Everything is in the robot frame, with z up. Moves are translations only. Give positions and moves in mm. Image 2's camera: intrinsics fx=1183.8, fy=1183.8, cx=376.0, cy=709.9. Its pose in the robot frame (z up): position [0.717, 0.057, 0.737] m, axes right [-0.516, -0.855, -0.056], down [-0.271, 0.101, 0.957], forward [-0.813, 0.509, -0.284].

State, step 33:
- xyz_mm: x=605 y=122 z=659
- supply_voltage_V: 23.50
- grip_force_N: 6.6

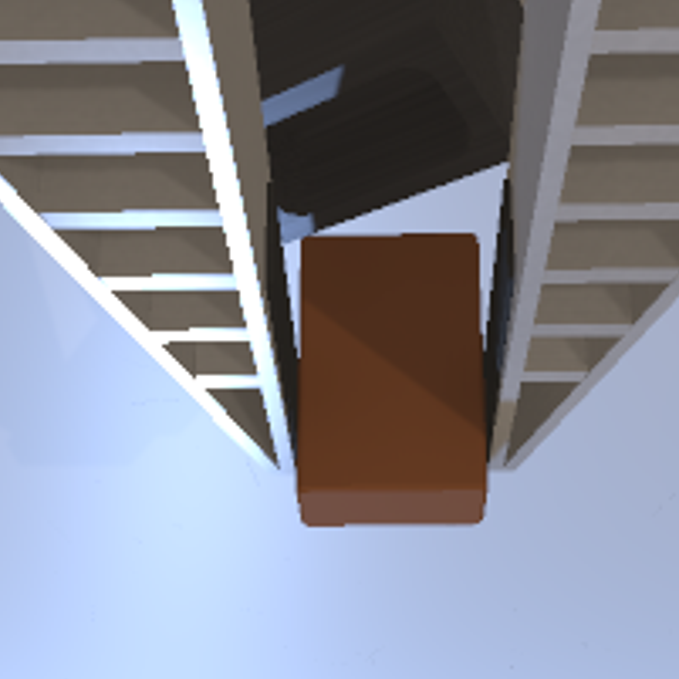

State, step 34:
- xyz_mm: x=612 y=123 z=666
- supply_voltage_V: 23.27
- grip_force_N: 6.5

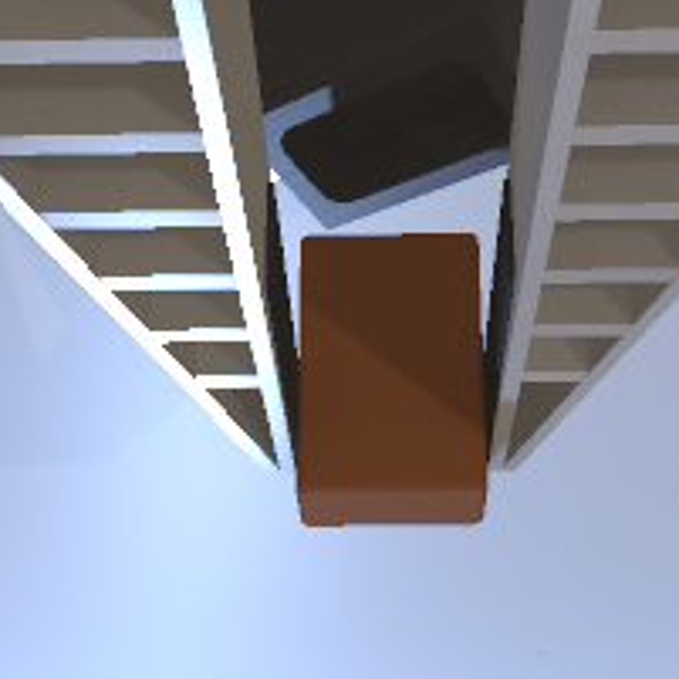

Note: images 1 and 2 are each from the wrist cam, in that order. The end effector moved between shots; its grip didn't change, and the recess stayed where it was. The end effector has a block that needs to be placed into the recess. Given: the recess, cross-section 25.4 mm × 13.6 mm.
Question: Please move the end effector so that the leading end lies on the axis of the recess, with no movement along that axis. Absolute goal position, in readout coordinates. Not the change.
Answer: x=621 y=118 z=666

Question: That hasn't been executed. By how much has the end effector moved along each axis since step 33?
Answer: x=7 y=1 z=7

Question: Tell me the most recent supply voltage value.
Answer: 23.27 V
